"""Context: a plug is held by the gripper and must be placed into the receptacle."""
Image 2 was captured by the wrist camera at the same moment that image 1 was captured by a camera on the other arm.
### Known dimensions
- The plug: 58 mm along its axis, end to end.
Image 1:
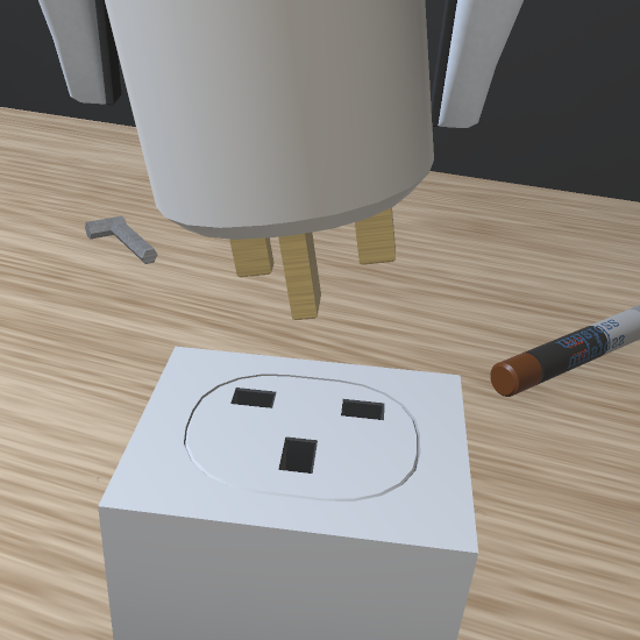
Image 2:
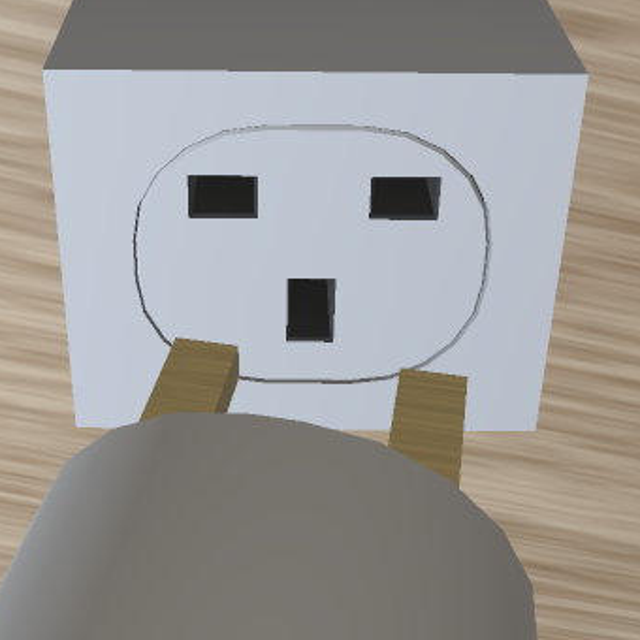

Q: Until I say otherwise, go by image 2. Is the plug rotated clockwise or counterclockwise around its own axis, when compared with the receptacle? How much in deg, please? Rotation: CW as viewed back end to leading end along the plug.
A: 1° counterclockwise

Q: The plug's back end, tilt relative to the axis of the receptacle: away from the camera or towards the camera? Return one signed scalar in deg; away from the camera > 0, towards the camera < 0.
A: -1

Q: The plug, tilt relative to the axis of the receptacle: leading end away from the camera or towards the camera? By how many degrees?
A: 1° away

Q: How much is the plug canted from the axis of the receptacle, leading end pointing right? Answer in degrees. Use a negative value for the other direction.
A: 12

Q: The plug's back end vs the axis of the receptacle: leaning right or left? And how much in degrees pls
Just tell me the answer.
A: 12° left

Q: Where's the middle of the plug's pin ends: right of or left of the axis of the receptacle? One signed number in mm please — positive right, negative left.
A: -0.2
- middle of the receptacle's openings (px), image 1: (303, 430)
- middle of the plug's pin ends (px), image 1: (311, 289)
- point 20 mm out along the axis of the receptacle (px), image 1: (309, 339)
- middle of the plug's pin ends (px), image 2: (317, 443)
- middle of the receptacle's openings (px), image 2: (312, 262)
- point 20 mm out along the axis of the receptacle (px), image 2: (316, 372)
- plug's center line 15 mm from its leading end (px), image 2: (288, 565)
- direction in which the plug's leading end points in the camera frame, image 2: [0.20, -0.43, 0.88]
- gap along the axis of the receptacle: 29.9 mm
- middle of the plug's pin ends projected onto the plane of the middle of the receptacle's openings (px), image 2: (310, 265)
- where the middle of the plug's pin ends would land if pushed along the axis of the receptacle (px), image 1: (301, 432)
